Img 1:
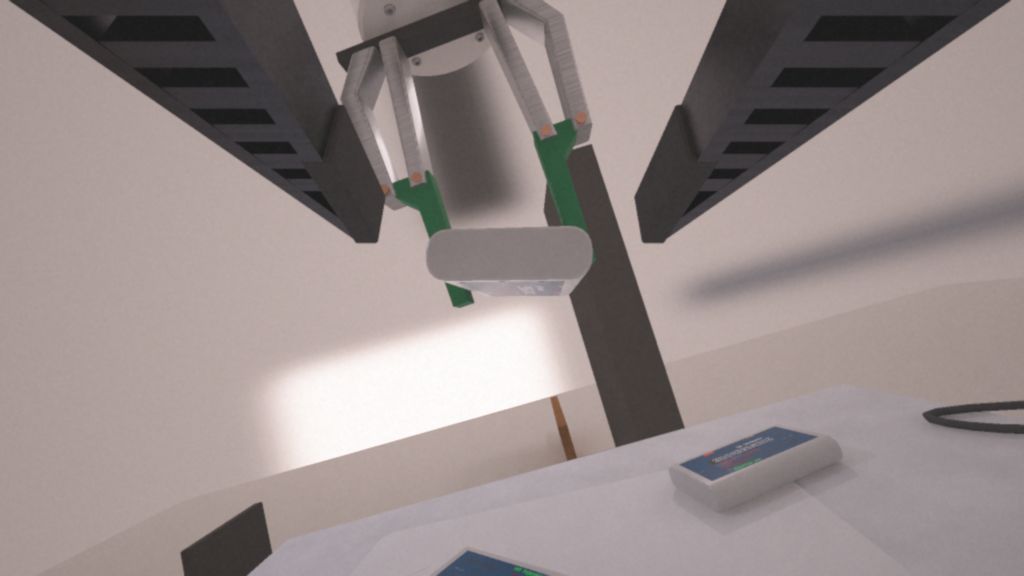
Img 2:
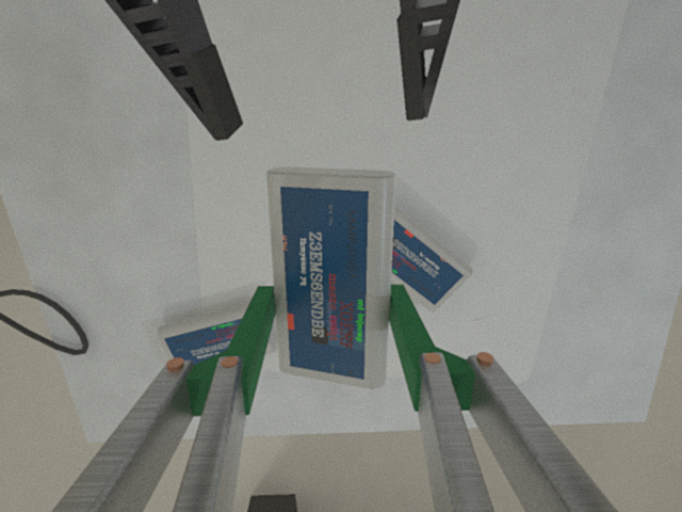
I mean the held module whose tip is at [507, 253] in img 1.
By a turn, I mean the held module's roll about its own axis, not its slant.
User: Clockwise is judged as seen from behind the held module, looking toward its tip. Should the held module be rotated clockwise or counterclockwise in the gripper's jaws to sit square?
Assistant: Clockwise
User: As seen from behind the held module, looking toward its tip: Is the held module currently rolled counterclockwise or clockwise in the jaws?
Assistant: Counterclockwise
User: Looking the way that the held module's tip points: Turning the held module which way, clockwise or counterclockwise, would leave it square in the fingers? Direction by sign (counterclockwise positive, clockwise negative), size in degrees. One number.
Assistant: -17.9
